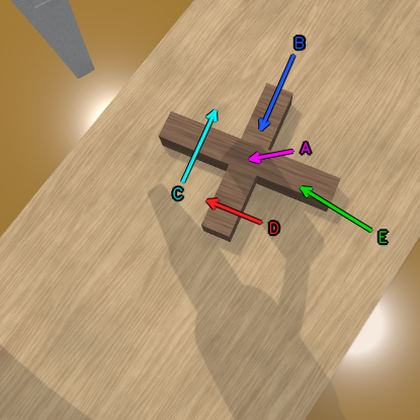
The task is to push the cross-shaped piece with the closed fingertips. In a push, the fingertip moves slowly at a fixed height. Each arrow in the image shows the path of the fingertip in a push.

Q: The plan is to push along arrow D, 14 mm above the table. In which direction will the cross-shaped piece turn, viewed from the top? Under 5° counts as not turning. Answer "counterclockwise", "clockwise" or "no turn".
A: clockwise
